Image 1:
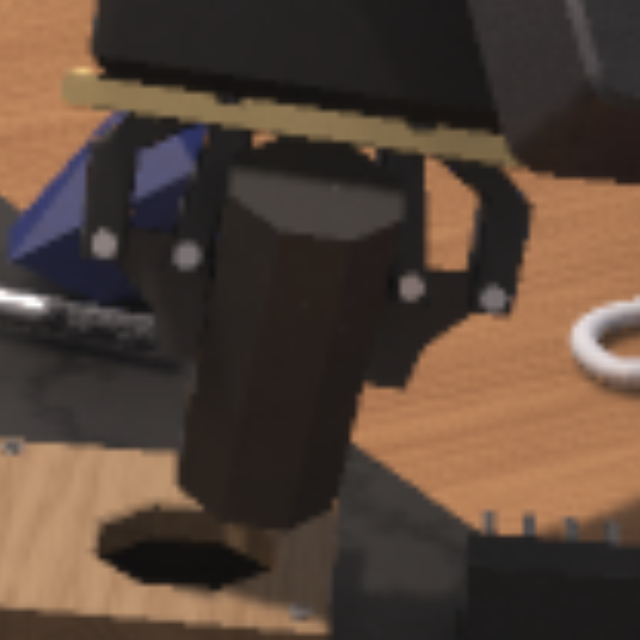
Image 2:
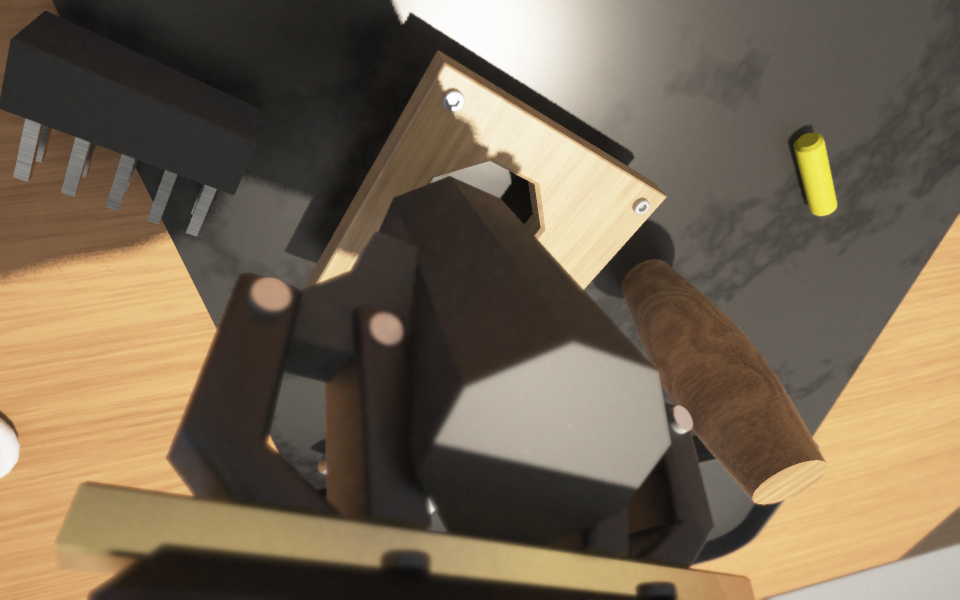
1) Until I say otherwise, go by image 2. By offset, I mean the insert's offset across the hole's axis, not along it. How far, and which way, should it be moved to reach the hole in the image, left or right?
8.6 mm right
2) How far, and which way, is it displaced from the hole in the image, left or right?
8.6 mm left
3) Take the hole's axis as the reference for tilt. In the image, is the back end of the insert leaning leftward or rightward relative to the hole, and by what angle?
Rightward, 5°
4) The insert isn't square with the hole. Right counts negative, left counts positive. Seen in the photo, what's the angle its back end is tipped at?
-5°
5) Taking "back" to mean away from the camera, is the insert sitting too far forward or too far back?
too far forward
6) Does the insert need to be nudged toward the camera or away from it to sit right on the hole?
Away from it
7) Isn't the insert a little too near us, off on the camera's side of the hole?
Yes
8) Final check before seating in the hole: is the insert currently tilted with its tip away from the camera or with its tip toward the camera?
It is tilted with its tip 13° away from the camera.
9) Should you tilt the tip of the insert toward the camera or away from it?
toward
